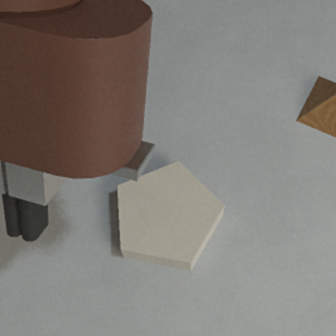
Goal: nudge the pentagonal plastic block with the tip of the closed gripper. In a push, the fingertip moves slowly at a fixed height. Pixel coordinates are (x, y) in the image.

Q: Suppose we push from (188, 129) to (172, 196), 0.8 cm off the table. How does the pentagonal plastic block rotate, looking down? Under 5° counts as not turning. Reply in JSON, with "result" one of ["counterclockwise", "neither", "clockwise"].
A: {"result": "neither"}
